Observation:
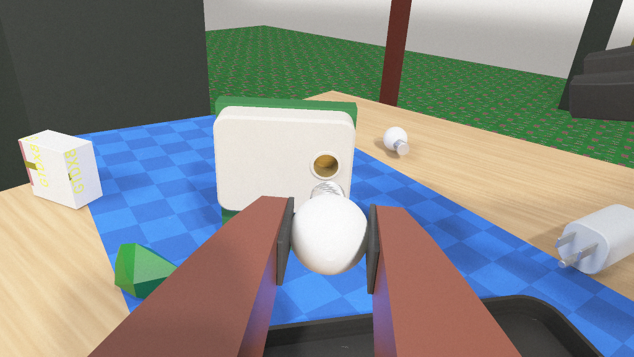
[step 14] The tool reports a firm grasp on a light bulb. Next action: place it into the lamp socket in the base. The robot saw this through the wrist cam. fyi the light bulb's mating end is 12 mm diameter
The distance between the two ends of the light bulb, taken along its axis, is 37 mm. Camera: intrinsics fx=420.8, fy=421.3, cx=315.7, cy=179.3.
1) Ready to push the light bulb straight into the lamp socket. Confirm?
Not yet. Tilt the light bulb's tail end 5.2° further from the camera, pivoting on its leading end. Shift the light bulb 20.4 mm further from the camera. Then push it straight in.

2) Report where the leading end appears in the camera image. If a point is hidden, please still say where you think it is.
(327, 196)

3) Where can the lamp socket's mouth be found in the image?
(325, 166)

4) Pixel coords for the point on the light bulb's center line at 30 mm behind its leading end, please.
(329, 241)

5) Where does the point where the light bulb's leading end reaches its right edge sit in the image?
(344, 195)

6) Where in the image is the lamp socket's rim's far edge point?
(326, 177)

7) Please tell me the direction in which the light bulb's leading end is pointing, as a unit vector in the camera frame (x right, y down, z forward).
[0.01, -0.38, 0.93]

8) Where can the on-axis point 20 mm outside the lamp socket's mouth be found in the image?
(327, 184)

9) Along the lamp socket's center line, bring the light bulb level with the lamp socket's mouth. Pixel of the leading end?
(323, 127)

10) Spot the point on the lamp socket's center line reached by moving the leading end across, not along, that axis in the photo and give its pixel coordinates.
(331, 245)
